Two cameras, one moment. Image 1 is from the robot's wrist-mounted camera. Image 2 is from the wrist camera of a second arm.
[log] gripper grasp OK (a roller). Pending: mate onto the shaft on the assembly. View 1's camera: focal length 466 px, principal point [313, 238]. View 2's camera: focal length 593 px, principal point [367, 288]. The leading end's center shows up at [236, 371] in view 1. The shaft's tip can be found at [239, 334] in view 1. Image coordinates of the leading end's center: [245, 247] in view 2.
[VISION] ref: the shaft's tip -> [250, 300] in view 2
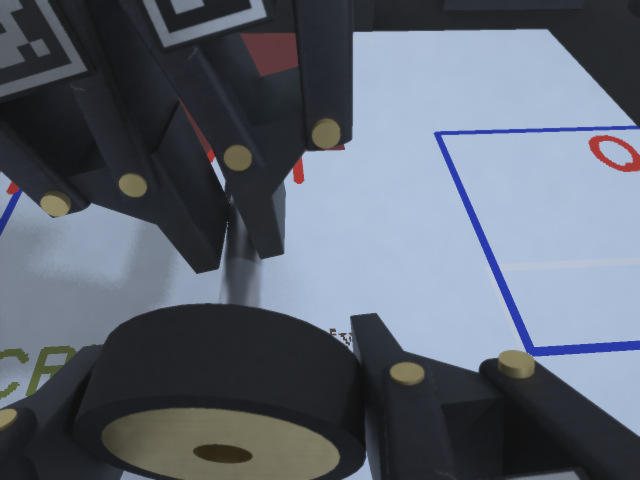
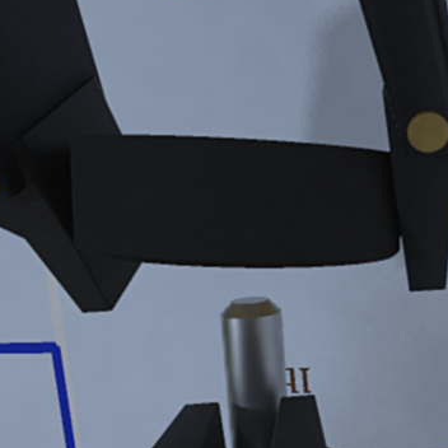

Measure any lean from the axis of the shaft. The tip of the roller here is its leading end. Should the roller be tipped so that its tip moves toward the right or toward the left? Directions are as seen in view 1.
Its tip should move toward the left.
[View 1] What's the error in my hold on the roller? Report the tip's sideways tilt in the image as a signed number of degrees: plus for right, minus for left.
4.2°
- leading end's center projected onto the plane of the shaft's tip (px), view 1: [239, 333]
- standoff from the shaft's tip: 7.8 mm
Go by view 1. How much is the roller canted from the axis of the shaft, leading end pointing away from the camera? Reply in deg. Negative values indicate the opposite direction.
-2.1
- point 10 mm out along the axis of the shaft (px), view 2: [244, 233]
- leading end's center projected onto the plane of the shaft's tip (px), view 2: [249, 300]
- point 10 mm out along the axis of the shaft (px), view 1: [235, 383]
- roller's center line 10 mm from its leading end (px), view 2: [246, 179]
